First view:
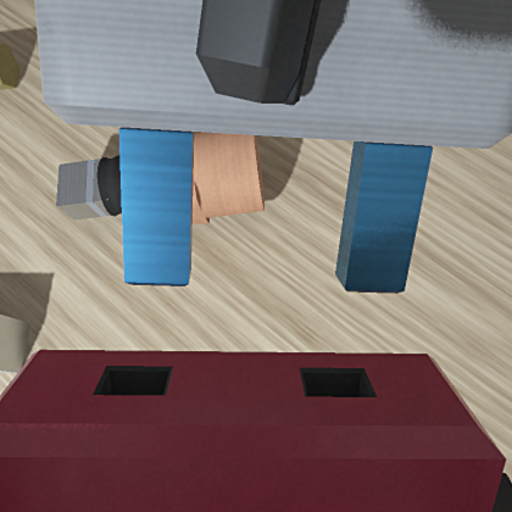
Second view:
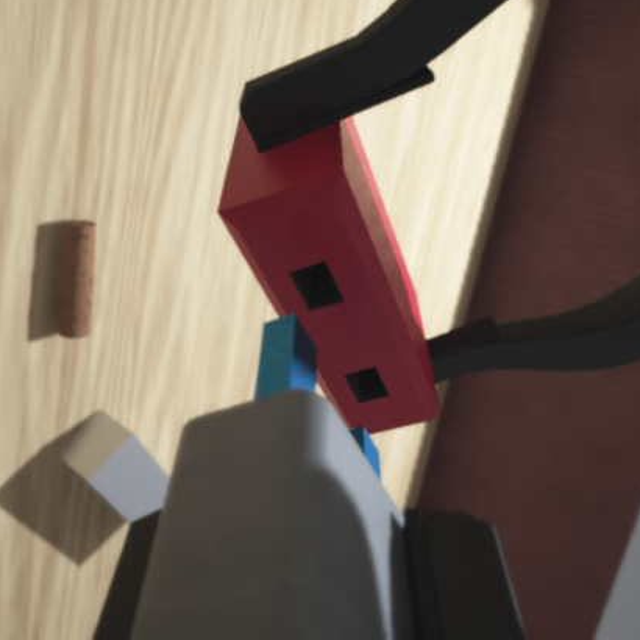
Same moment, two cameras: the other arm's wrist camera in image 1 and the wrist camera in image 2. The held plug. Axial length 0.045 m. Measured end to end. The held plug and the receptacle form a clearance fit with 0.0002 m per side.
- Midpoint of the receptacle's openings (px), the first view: (236, 380)
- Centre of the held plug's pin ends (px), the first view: (265, 283)
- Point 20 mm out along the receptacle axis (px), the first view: (239, 201)
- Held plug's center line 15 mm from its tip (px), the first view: (277, 136)
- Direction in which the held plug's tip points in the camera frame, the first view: [-0.06, 0.94, 0.34]
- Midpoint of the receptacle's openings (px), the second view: (344, 340)
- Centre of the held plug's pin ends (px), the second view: (327, 390)
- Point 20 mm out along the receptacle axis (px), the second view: (350, 462)
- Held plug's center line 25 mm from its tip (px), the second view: (326, 596)
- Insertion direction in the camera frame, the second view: [-0.03, -0.63, 0.78]
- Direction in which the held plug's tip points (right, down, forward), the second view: [-0.01, -0.60, 0.80]
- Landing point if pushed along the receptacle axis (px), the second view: (325, 330)
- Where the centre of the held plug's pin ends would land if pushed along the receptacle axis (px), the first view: (262, 371)
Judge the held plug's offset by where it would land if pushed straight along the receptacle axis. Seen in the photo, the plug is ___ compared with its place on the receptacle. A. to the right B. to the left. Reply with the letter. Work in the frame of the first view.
A
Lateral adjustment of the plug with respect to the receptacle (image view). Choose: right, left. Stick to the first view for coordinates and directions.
Left
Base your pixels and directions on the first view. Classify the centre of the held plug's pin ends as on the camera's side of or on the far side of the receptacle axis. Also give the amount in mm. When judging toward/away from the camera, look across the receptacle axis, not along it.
Far side, 1.9 mm
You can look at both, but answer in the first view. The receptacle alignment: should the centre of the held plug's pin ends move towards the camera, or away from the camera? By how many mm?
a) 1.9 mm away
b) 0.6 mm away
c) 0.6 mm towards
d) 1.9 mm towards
d
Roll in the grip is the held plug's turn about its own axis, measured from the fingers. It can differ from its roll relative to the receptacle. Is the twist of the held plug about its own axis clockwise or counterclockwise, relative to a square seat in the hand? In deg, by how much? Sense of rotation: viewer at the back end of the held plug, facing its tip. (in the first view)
Counterclockwise, 24 deg
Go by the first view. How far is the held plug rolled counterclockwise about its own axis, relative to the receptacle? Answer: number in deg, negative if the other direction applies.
3
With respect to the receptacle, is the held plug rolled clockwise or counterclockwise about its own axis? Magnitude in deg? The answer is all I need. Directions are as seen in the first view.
Counterclockwise, 3 deg
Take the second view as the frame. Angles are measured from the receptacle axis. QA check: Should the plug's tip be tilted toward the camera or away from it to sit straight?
The tip should be tilted 2° toward the camera.
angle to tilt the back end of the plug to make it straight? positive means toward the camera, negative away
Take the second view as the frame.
-2°
